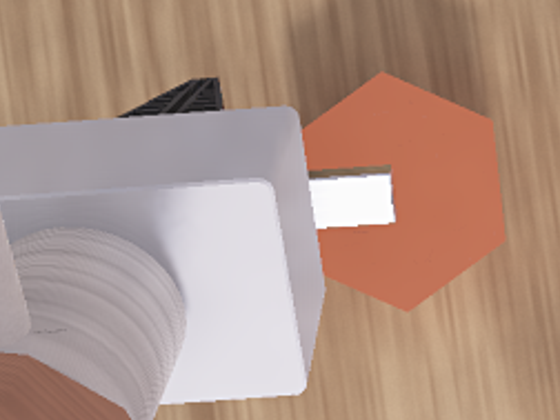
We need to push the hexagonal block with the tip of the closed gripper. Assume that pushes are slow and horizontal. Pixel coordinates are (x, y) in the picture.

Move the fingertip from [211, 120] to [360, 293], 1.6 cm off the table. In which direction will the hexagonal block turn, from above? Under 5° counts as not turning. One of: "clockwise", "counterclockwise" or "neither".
counterclockwise
